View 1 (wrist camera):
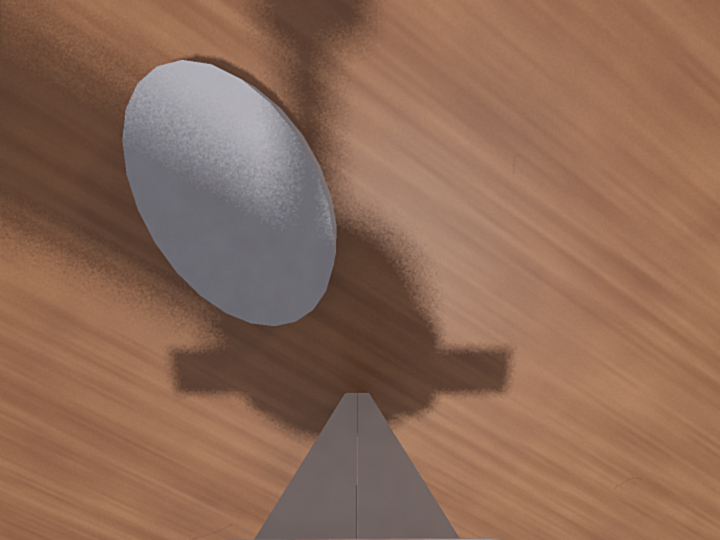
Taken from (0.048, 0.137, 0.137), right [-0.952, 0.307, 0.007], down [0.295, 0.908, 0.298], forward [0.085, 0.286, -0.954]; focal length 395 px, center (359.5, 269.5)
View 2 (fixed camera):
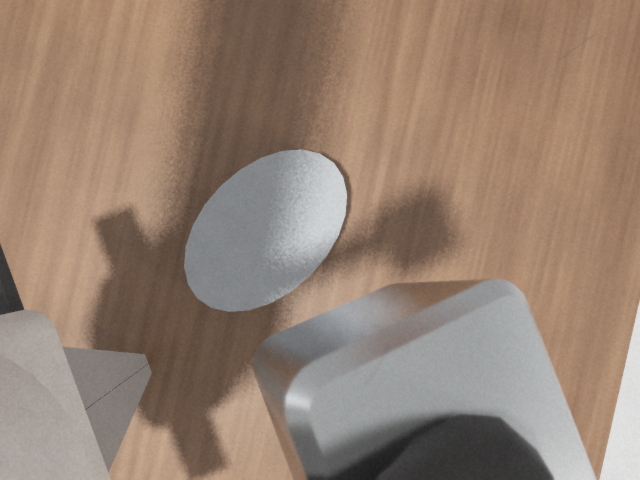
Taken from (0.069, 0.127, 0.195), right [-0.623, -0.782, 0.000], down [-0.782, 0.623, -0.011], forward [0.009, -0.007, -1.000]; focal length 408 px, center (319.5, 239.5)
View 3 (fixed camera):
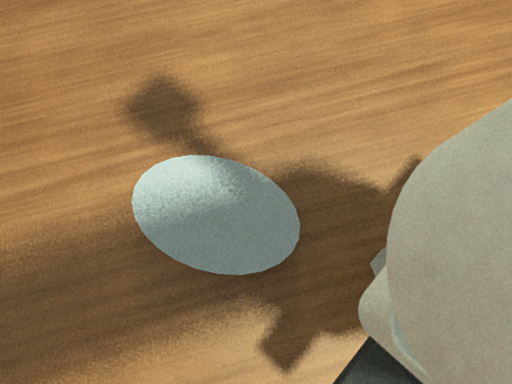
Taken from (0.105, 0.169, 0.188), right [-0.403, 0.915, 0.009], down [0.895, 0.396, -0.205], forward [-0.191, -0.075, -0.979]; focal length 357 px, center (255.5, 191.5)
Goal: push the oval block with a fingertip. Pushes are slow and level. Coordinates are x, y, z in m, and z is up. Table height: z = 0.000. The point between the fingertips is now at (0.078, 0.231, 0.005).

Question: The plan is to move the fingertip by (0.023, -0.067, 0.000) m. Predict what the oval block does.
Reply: It slides, and turns clockwise by about 15° (seen from above).
